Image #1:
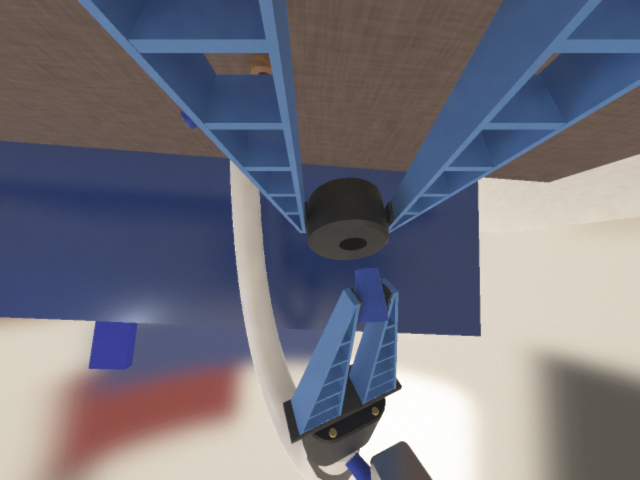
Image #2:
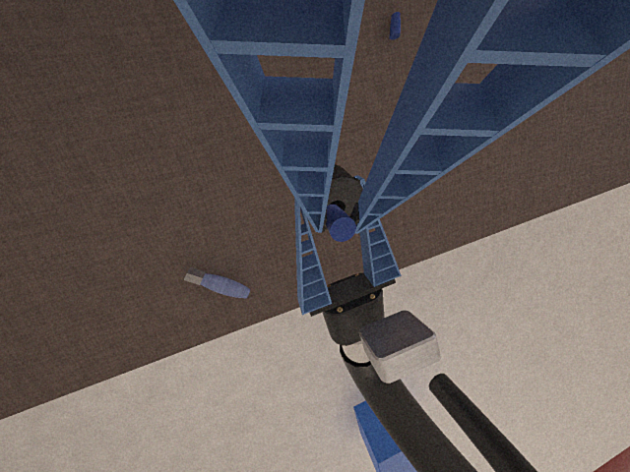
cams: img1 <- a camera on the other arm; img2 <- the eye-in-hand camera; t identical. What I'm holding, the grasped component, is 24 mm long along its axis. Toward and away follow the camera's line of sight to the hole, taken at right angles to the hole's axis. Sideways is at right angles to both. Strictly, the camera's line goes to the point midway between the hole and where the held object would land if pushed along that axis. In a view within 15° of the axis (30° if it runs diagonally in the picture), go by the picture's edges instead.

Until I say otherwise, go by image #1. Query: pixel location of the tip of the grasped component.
(366, 269)

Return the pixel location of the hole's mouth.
(353, 244)

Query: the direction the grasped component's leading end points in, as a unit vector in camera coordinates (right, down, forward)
[-0.08, -0.95, 0.29]

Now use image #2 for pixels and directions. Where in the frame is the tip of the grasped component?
(331, 212)

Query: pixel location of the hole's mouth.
(335, 209)

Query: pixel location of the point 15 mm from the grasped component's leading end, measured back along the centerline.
(338, 222)

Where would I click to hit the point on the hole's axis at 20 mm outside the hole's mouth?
(347, 225)

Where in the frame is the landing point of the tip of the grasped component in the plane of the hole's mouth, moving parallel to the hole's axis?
(325, 204)

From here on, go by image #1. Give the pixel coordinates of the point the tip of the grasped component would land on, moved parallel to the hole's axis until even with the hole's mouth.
(363, 250)

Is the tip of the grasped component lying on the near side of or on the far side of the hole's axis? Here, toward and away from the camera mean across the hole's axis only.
Far side

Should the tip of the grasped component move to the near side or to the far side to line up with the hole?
Near side

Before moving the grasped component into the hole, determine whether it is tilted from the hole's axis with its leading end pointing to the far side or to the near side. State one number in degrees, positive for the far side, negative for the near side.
-13

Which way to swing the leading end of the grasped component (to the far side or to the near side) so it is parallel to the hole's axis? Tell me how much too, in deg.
Far side, 13°

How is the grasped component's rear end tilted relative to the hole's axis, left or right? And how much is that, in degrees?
Right, 1°

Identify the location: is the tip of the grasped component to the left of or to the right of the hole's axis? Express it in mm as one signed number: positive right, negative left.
5

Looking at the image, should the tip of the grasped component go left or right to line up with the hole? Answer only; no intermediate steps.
Left
